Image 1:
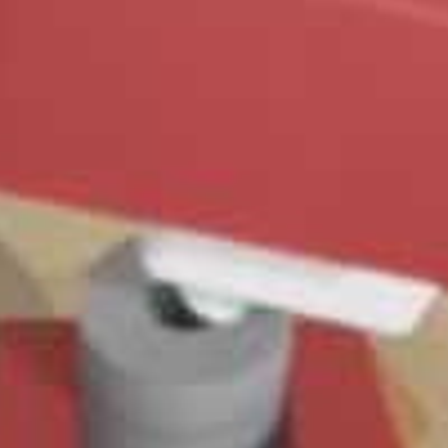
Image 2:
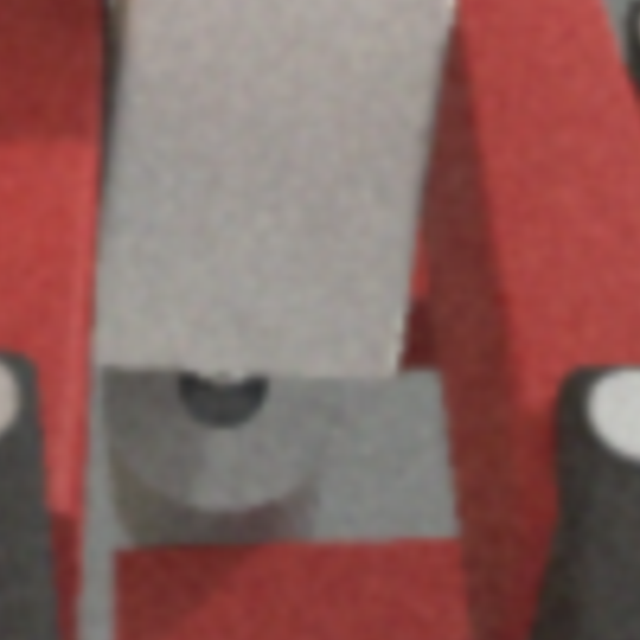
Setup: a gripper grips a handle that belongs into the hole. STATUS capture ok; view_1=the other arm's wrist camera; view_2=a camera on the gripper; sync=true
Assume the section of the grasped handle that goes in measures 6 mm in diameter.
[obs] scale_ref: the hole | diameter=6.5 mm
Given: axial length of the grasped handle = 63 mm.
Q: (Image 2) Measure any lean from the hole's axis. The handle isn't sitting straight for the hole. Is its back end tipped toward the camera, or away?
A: Away
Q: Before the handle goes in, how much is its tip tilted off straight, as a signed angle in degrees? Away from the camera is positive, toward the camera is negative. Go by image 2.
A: -18.9°
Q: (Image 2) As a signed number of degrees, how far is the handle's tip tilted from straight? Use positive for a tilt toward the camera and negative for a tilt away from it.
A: +18.9°
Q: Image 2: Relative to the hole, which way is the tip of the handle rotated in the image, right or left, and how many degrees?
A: Left, 3.6 degrees
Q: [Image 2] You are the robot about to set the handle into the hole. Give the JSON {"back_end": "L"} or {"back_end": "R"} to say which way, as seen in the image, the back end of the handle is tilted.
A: {"back_end": "R"}
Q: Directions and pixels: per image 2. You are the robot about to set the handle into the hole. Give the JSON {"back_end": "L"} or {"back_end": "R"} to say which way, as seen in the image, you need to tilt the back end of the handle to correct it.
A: {"back_end": "L"}
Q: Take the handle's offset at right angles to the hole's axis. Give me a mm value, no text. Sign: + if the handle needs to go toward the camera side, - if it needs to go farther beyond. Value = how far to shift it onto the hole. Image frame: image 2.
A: 2.2
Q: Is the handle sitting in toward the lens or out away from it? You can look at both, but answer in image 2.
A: out
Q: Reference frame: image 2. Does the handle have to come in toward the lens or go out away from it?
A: in
